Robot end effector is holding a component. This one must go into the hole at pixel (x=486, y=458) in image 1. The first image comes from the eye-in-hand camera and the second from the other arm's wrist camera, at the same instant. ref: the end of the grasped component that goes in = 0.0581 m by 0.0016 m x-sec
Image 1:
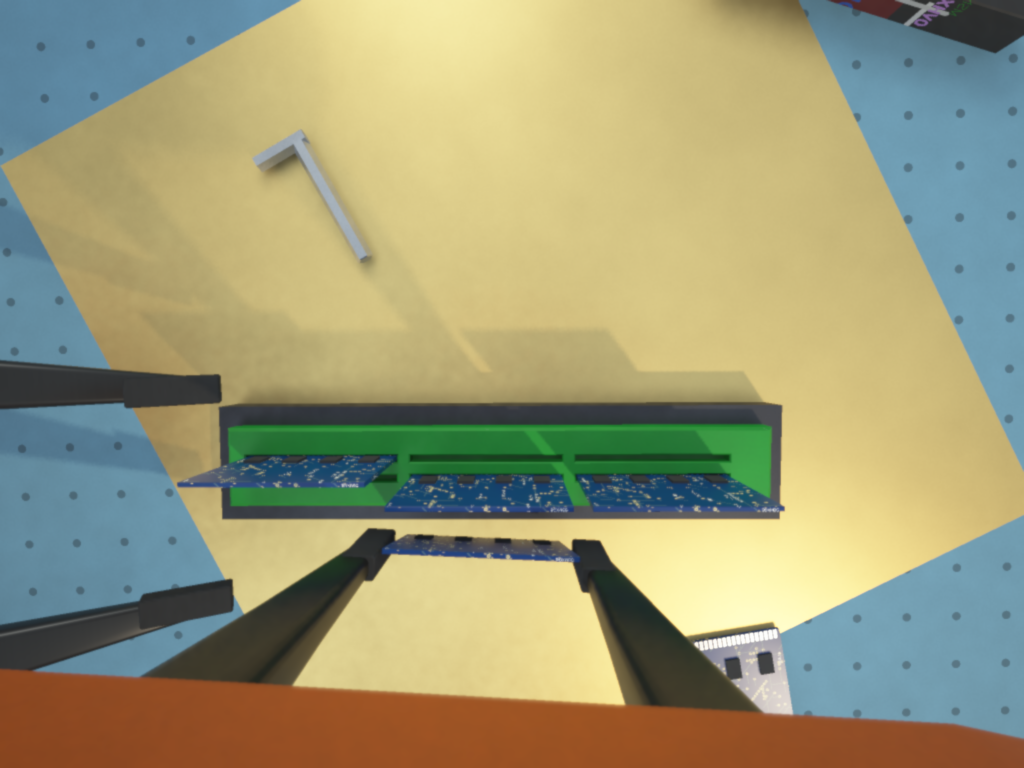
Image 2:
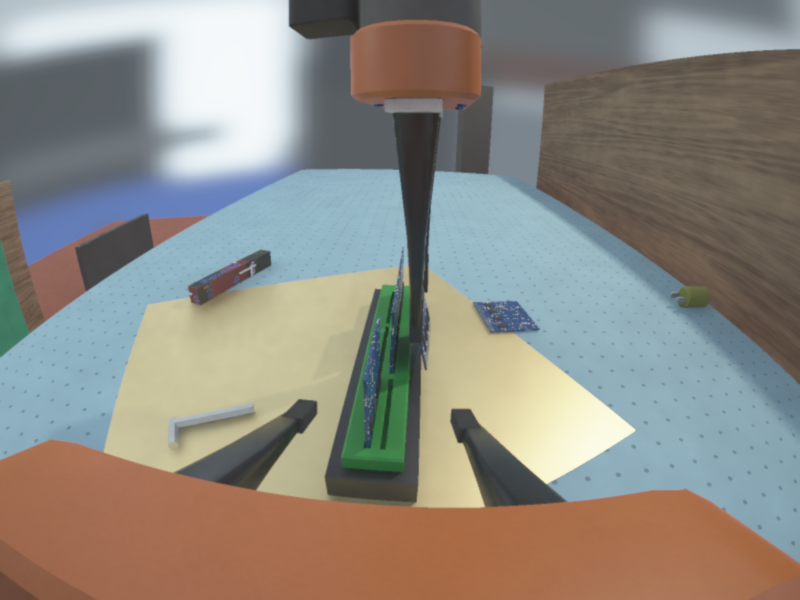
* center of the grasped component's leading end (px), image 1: (483, 539)
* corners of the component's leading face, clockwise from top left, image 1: (409, 533), (556, 540), (556, 544), (409, 538)
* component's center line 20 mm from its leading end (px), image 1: (482, 545)
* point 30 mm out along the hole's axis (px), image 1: (481, 475)
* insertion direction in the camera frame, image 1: [0.01, -0.05, 1.00]
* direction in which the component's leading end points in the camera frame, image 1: [-0.03, 0.19, 0.98]
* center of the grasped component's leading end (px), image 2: (428, 346)
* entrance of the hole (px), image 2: (384, 347)
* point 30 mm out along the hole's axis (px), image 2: (384, 309)
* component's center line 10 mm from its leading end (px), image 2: (425, 334)
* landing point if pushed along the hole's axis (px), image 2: (428, 350)
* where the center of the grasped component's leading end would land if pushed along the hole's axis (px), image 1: (483, 536)
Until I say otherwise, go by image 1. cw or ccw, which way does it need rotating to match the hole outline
ccw
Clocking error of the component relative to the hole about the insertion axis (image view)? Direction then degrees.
CW 3 deg
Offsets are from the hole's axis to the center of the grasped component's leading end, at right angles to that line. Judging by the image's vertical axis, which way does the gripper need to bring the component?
Up
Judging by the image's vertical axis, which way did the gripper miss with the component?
Down
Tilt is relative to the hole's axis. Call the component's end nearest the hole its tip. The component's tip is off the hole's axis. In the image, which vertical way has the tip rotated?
Down
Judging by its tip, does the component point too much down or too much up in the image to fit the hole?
down
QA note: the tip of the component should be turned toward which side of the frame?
Right
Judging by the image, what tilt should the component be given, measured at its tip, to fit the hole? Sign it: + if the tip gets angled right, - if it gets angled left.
3°
